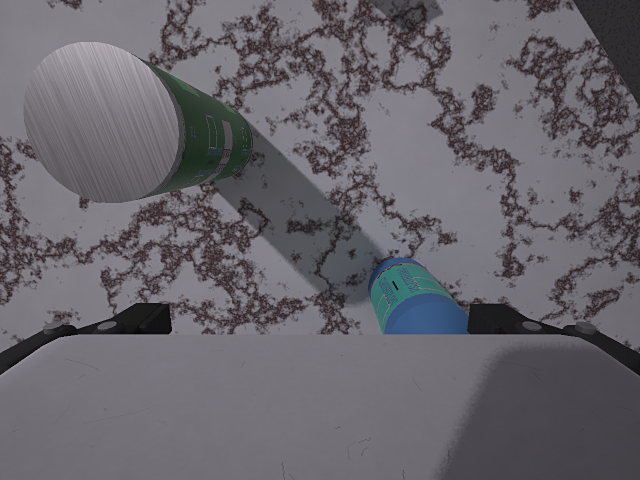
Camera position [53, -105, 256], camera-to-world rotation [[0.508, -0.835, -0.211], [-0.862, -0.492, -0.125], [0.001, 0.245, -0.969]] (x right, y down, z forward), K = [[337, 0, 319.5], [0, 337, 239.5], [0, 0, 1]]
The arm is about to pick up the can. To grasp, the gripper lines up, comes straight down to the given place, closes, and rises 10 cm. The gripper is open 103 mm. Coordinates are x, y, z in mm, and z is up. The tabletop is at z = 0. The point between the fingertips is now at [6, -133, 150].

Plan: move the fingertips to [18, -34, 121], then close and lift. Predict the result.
It's held firmly, and lifts cleanly.

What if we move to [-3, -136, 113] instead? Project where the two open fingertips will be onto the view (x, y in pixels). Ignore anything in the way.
[204, 298] and [428, 298]

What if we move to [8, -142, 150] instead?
[198, 324] and [493, 324]

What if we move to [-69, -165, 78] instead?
[218, 382] and [386, 382]

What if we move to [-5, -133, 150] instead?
[158, 340] and [450, 340]
